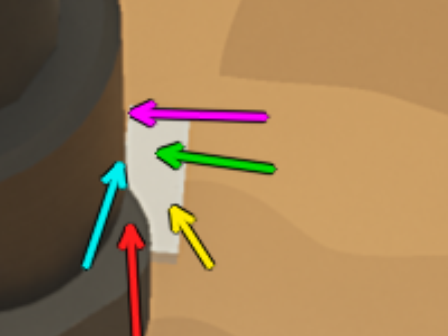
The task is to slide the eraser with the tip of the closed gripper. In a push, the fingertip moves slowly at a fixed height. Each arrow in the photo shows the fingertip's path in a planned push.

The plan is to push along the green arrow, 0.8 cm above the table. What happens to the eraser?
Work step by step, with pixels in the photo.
The push goes from (271, 169) to (160, 153).
In the photo, it goes mostly left.
The center of mass is at (153, 183).
The push's line passes above the center of mass.
Pushing left, above the center of mass, turns it counterclockwise.
Answer: It slides, and turns counterclockwise by about 25° (seen from above).
